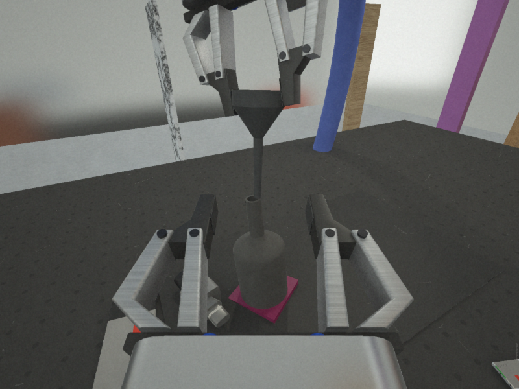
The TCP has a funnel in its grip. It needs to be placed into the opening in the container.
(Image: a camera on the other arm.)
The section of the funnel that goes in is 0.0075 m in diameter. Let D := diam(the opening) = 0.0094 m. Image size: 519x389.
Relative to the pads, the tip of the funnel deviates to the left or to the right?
Left

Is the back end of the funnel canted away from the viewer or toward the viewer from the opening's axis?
Away

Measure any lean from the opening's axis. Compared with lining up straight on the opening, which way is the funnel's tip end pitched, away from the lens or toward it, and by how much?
Toward the lens, 4°

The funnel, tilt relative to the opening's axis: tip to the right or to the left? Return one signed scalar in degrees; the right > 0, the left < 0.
-7

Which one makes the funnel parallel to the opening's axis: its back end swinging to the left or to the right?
Left

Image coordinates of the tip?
(257, 197)

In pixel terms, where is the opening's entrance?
(252, 198)

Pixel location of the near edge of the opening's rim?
(253, 201)

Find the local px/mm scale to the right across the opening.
1.2

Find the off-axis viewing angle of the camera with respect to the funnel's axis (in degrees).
67 degrees

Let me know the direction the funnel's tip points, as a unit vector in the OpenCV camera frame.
[-0.01, 0.92, 0.39]

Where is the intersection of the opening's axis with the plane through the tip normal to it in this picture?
(252, 197)

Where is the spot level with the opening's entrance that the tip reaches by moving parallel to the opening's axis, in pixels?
(257, 198)

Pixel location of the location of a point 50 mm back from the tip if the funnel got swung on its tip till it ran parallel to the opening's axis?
(250, 137)
